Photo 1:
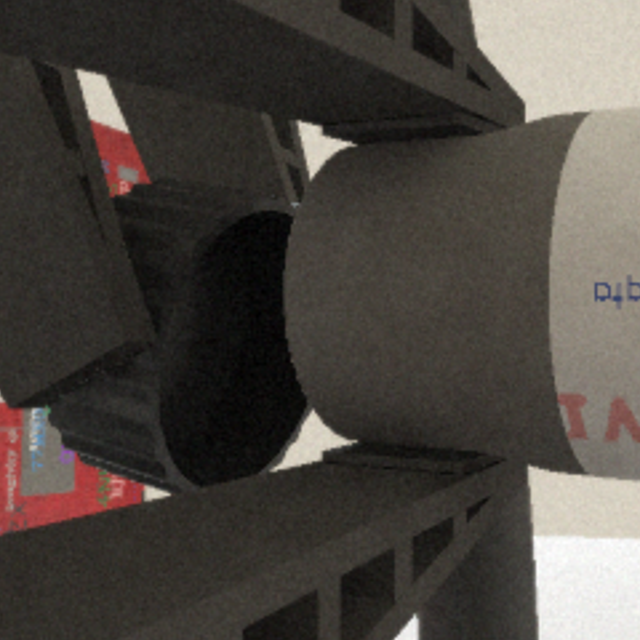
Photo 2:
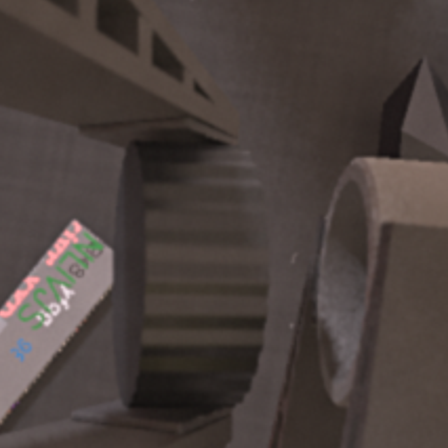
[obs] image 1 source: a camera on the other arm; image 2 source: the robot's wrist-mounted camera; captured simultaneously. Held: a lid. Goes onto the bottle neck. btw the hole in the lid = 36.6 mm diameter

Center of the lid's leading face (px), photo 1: [253, 351]
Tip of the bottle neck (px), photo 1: [364, 293]
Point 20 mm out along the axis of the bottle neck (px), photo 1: [231, 292]
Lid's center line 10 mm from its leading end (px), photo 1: [191, 335]
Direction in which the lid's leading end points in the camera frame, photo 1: [0.90, 0.19, -0.40]
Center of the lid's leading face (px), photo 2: [230, 276]
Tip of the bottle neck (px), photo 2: [341, 281]
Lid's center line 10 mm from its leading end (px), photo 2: [167, 274]
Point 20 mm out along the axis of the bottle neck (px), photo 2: [205, 271]
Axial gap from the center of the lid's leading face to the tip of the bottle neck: 15.7 mm
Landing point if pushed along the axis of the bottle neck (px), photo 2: [330, 283]
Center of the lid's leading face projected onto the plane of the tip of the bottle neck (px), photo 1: [359, 354]

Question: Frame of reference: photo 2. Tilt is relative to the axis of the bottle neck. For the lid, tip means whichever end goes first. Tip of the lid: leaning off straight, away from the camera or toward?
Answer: Away

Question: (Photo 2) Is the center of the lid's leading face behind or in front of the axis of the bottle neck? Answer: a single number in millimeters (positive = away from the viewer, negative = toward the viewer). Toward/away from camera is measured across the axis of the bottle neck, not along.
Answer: 7.6

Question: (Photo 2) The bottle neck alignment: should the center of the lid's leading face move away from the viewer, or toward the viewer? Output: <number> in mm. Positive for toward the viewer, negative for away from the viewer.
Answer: 7.6

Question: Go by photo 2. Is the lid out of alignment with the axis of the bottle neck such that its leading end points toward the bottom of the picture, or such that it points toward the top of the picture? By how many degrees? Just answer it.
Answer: 3° up

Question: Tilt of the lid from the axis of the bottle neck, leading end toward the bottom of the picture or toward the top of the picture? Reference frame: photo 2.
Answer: Up
